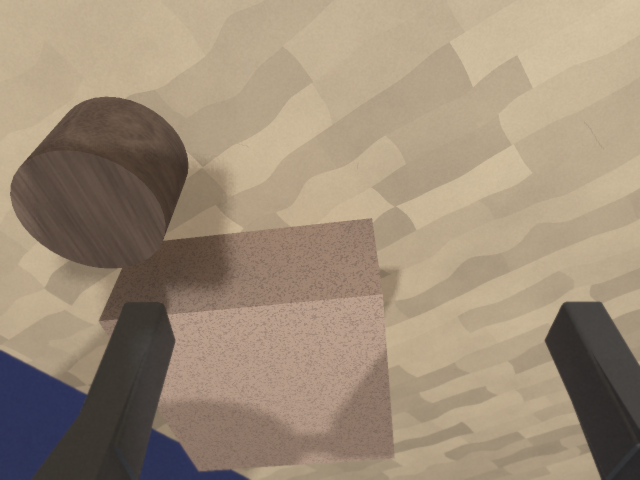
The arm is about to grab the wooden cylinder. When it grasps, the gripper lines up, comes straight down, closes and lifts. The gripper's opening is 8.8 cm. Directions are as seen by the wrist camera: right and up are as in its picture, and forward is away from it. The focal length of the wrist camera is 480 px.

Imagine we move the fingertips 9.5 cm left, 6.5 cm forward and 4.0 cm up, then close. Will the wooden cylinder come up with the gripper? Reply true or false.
true

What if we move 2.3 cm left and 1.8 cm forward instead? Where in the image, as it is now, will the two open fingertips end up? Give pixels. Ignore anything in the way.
(105, 310) and (433, 310)
